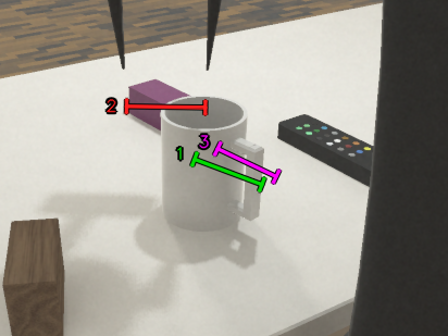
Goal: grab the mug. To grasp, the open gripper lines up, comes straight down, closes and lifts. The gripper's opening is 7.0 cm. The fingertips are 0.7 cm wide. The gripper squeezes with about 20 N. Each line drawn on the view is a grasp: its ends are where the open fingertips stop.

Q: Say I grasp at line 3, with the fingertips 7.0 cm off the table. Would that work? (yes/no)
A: yes
